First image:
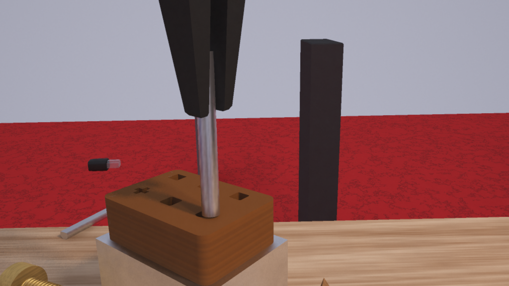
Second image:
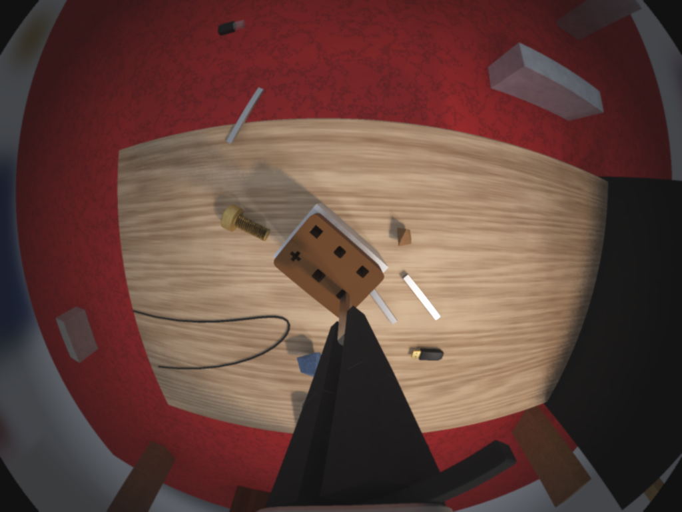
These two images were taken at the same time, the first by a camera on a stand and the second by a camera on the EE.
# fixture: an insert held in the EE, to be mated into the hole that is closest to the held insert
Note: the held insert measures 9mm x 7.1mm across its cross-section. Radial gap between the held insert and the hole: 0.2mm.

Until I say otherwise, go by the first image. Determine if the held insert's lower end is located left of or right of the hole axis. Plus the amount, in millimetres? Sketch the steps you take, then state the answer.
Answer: Leading end at (210, 214), hole at (204, 213)
Gap along the axis ≈ 0.6 mm
Pushed straight in, it lands at (210, 215)
Its miss has a component of 6.6 px right
Scale that way ≈ 2.03 px/mm
Offset = 6.6 / 2.03 = 3.3 mm
Answer: right, 3.3 mm
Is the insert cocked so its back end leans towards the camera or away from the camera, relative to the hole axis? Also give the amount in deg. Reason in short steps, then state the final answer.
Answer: If it were straight, the insert would be seen about 65° from end-on
It's seen about 71° from end-on
Its back end leans 71 - 65 = 6° away from the camera, so its leading end points towards the camera
Answer: away, 6°
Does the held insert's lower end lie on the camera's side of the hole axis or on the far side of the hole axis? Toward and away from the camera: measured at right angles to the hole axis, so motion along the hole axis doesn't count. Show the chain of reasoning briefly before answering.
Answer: The first image: leading end at (210, 214), hole at (204, 213)
The second image: leading end at (345, 297), hole at (341, 294)
Let g be the gap along the axis, d the offset away from the first image's camera, and s the offset to the right in the first image
s ≈ 3.3 mm
In the first image it looks -0.8 mm out along the axis: 0.91 g + 0.42 d = -0.8
In the second image it looks 2.9 mm out along the axis: 0.38 g - 0.92 d - 0.09 s = 2.9
Solving: g = 0.6 mm, d = -3.2 mm
Answer: camera's side
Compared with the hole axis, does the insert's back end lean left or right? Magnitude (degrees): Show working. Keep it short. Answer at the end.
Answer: Leading end at (210, 214)
30 mm back along its center line: (208, 154)
If it were straight, that would be at (208, 156)
The difference has a component of 0.3 px right
At about 2.11 px/mm, that's 0.3 / 2.11 = 0.1 mm
Its back end leans asin(0.1 / 30) = 0° that way
Answer: 0°
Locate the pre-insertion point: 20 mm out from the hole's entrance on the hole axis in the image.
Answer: (202, 175)
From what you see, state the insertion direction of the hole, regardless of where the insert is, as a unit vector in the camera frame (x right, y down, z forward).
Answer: [0.02, 0.96, 0.28]
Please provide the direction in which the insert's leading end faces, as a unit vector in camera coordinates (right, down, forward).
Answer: [0.03, 0.98, 0.17]
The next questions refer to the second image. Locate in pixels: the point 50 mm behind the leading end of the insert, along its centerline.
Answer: (345, 319)
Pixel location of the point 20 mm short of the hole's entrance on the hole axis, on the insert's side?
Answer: (340, 304)
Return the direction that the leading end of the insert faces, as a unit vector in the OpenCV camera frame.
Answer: [0.01, -0.12, 0.99]
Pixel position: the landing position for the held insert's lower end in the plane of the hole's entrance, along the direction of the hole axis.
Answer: (345, 297)
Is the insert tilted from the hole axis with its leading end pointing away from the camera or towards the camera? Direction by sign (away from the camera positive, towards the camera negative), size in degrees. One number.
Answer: +6
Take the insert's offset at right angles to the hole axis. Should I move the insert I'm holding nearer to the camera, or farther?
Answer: I should move it nearer.
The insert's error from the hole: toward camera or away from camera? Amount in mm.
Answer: Away from camera, 2.9 mm.
